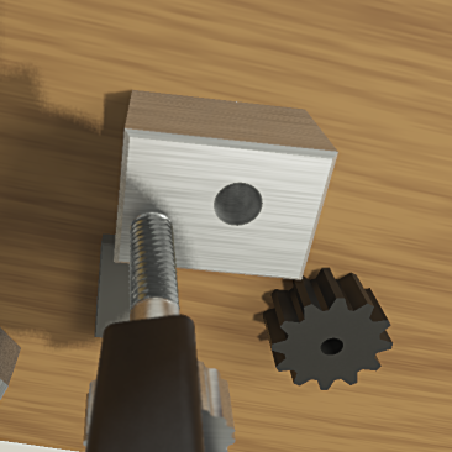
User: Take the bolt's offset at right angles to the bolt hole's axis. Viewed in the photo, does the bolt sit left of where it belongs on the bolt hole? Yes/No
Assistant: Yes
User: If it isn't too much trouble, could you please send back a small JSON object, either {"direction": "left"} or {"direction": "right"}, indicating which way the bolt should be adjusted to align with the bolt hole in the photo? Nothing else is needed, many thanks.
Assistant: {"direction": "right"}
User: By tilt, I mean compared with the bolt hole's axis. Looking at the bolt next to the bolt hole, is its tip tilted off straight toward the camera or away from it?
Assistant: Its tip is tilted off toward the camera.
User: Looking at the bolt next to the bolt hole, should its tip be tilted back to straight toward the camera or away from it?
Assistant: Its tip should be tilted back away from the camera.
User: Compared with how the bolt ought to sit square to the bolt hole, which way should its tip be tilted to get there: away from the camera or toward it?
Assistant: Away from the camera
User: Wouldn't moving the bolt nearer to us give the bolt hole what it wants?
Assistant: Yes
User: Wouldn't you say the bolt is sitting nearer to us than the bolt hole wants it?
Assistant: No
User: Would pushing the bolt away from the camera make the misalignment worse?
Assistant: Yes
